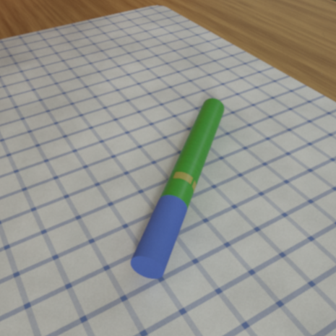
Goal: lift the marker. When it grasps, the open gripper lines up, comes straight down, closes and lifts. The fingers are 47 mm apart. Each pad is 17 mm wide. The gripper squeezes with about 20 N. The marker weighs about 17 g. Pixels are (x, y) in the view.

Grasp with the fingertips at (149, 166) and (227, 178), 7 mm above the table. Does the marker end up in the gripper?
Yes.
